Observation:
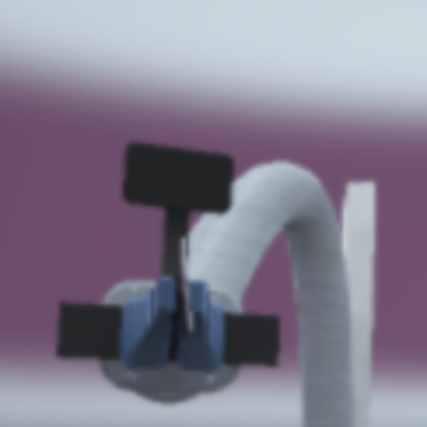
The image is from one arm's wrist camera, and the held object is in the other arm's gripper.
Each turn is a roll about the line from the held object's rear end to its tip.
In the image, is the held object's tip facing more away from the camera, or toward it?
toward

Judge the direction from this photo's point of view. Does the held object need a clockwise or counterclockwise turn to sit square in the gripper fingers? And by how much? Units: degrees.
clockwise, 7°
